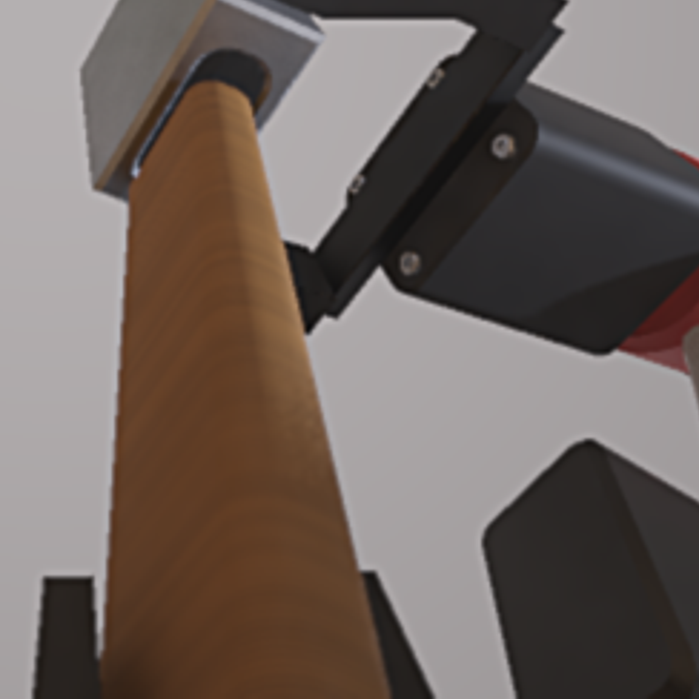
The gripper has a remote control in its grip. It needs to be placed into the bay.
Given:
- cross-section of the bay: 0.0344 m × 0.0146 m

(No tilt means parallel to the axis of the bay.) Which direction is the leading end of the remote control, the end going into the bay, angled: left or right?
right
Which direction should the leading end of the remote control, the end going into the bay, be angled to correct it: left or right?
left
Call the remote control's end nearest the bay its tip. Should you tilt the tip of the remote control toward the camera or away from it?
toward
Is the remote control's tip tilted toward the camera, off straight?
No.
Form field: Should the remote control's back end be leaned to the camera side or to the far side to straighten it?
The back end should be leaned 6.2° to the far side.
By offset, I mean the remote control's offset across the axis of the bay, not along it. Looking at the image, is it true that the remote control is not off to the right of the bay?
Yes
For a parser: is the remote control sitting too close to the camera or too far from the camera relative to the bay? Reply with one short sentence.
It is too far from the camera.
